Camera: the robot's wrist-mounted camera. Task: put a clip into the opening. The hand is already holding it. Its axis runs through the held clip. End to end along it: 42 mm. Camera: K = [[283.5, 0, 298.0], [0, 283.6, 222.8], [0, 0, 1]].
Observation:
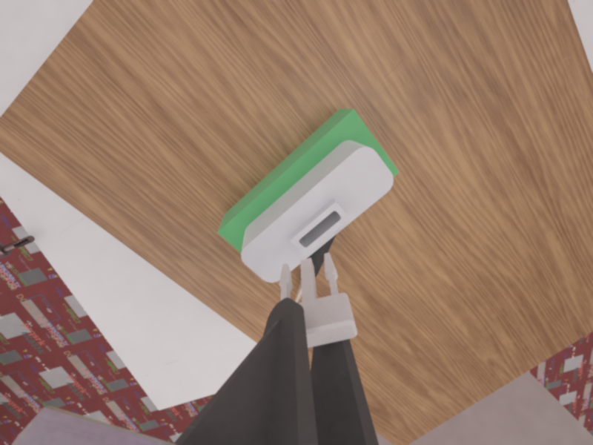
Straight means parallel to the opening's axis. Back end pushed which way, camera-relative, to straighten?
Toward the camera.

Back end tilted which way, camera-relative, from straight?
Away from the camera.

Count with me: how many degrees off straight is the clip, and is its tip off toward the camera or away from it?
2.7 degrees, toward the camera.

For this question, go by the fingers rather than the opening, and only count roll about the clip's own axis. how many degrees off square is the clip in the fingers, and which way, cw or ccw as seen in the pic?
31.6° cw

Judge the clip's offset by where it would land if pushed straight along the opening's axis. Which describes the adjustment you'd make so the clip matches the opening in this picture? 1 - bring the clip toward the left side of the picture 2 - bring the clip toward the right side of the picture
2

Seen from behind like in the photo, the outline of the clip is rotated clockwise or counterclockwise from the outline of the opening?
clockwise

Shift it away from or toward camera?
Toward

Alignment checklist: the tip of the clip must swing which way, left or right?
left

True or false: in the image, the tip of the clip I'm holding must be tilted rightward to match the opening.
False

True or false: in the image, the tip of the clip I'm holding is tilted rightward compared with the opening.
True
